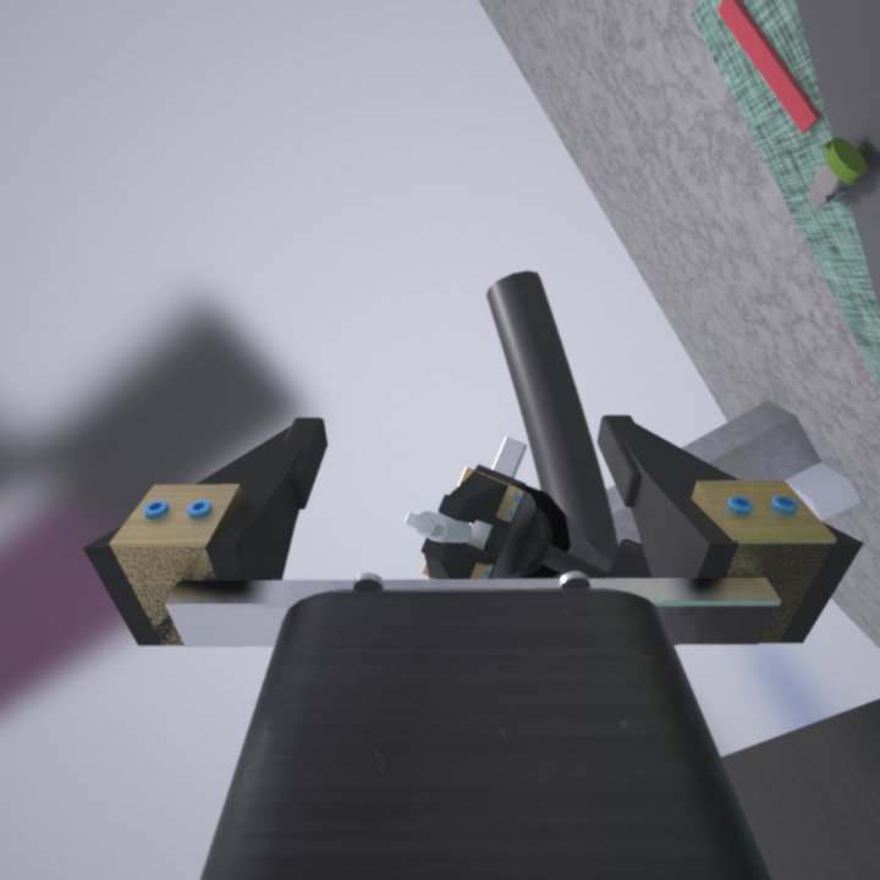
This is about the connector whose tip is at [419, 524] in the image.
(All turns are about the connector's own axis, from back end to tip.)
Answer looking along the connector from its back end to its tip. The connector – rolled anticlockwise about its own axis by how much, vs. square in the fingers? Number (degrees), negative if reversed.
0

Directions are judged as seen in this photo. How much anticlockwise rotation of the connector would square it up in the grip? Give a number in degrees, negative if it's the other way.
0
